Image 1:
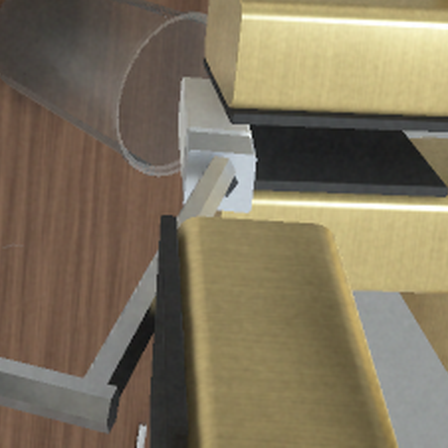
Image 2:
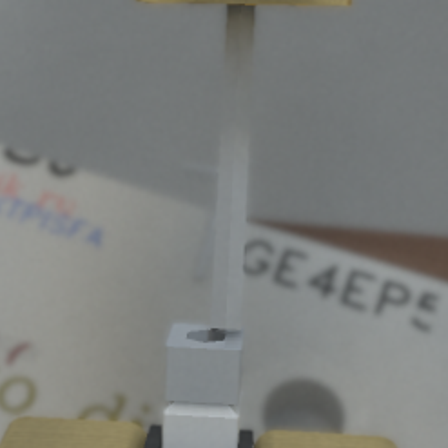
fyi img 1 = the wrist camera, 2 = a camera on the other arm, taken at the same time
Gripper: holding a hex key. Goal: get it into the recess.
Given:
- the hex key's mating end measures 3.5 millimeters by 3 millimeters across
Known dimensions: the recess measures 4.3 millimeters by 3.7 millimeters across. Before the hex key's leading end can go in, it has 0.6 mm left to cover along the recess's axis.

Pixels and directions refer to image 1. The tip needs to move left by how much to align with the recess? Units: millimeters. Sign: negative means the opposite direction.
0

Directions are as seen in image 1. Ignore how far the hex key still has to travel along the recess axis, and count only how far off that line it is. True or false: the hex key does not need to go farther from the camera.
False

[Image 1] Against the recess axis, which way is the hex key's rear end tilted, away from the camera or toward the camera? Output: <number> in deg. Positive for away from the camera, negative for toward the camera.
-4

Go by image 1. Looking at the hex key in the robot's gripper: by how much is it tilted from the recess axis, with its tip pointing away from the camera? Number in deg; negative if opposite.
4

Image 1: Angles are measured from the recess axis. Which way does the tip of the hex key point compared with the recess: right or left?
Right

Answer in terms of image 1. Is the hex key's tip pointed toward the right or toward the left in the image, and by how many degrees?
Toward the right, 16°
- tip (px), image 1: (221, 168)
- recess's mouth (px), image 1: (219, 181)
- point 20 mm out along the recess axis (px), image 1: (232, 272)
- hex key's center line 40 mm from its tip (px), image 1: (116, 360)
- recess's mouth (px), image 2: (206, 336)
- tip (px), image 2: (225, 331)
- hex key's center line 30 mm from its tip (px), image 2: (240, 28)
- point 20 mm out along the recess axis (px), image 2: (213, 128)
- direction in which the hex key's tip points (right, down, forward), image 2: [-0.05, 0.98, -0.19]
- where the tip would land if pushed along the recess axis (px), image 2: (225, 336)
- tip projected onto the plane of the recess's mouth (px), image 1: (221, 166)
